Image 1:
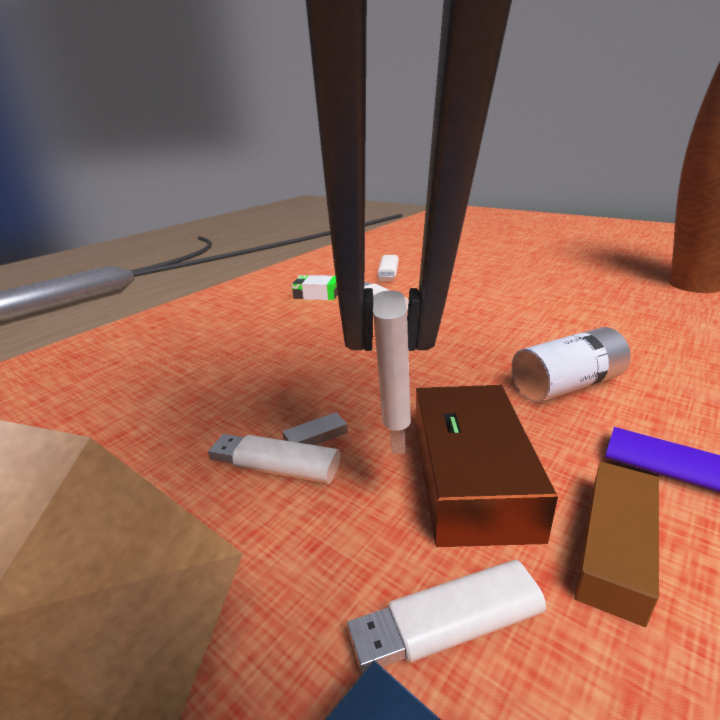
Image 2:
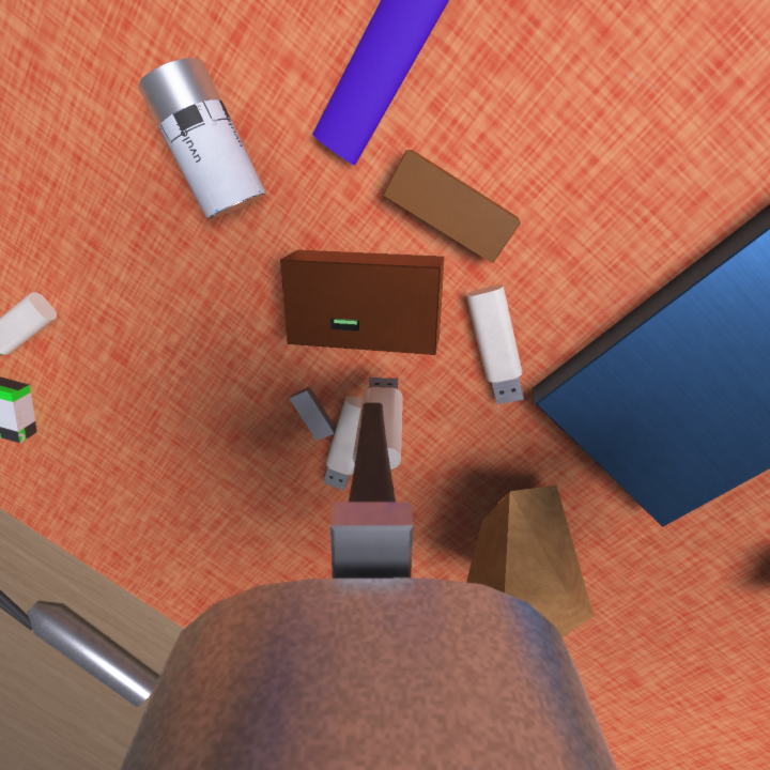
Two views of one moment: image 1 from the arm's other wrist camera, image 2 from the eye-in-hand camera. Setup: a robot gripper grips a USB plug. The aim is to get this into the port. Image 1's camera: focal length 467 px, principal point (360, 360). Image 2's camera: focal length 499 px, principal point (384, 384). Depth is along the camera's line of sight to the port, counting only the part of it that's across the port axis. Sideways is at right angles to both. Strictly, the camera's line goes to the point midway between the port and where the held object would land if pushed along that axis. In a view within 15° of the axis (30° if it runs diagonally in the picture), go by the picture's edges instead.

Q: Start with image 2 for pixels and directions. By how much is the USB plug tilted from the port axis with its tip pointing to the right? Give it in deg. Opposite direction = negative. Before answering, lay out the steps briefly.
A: Tip at (384, 382)
10 mm back along its center line: (383, 394)
If it were straight, that would be at (379, 392)
The difference has a component of 3.4 px to the right
At about 2.5 px/mm, that's 3.4 / 2.5 = 1.4 mm
Its rear end leans asin(1.4 / 10) = 8° that way, so its tip points to the left
Answer: -8
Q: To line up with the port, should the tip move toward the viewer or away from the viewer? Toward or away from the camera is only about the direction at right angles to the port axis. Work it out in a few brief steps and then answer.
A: Image 2: tip at (384, 382), port at (344, 324)
Image 1: tip at (397, 440), port at (452, 422)
Let g be the gap along the axis, d the offset away from image 2's camera, and s the offset to the right in image 2
s ≈ 26.0 mm
In image 2 it looks 8.9 mm out along the axis: 0.4 g + 0.9 d - 0.14 s = 8.9
In image 1 it looks -7.5 mm out along the axis: 0.81 g + 0.16 d - 0.57 s = -7.5
Solving: g = 6.9 mm, d = 10.9 mm
Answer: Toward
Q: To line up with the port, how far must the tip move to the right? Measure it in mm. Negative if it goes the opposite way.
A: -26.0
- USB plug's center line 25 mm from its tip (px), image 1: (393, 383)
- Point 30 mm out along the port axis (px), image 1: (456, 352)
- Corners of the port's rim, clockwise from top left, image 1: (443, 413), (455, 413), (461, 432), (448, 433)
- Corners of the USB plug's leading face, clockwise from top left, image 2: (369, 377), (398, 377), (398, 387), (369, 386)
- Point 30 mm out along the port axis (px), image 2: (324, 351)
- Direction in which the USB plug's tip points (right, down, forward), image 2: [0.05, -0.48, 0.88]
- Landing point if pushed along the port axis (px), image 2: (386, 375)
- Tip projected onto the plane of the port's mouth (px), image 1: (397, 456)
